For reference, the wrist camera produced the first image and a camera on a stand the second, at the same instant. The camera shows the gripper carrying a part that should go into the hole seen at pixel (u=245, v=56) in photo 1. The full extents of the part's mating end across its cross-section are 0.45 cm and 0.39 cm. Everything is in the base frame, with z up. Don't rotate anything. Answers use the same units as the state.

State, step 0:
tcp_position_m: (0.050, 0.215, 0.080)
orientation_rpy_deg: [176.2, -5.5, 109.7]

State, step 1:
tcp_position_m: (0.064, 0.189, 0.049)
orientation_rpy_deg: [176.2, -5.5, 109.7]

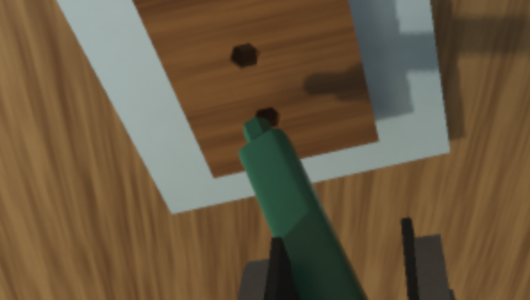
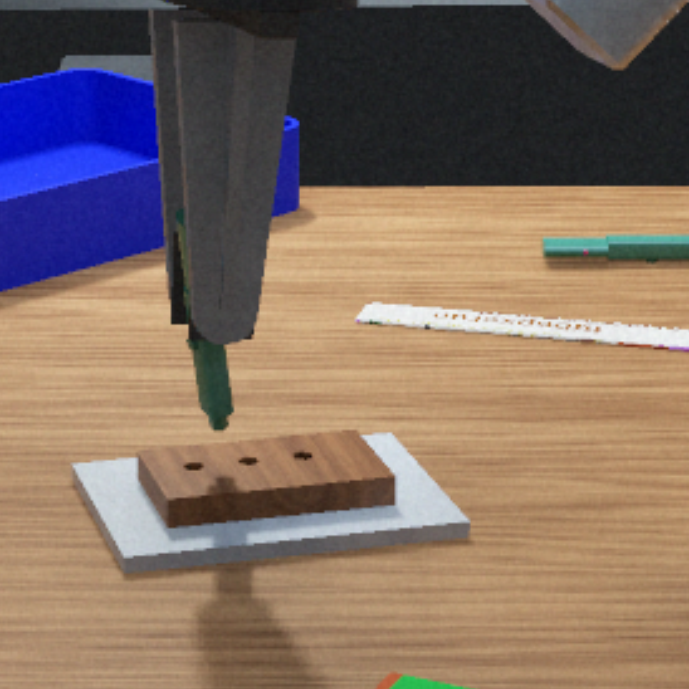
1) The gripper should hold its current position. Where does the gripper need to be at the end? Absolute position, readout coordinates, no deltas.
(0.064, 0.189, 0.049)
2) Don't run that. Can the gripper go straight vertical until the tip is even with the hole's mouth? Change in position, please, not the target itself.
(0.000, 0.000, -0.009)
